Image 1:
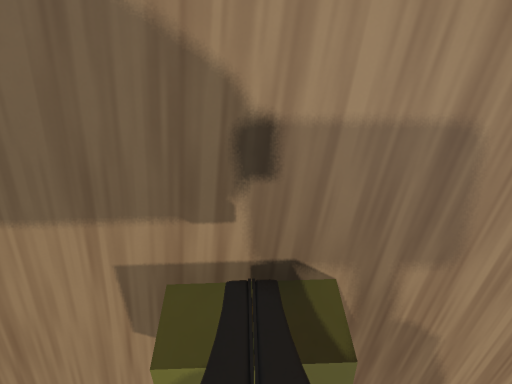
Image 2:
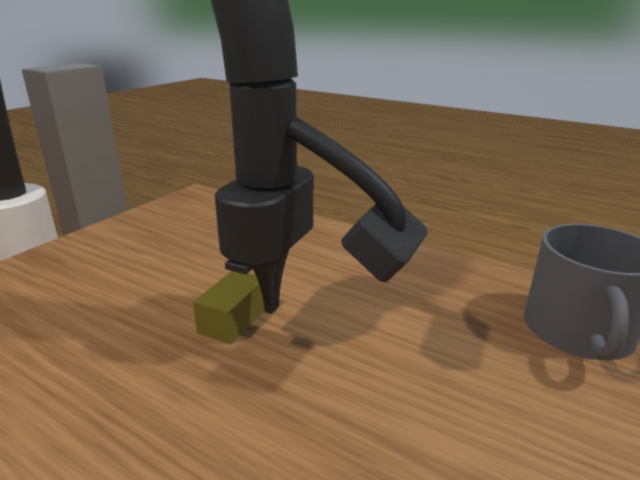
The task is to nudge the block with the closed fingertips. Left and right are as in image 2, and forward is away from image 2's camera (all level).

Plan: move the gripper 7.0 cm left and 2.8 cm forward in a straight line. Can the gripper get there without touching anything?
No.
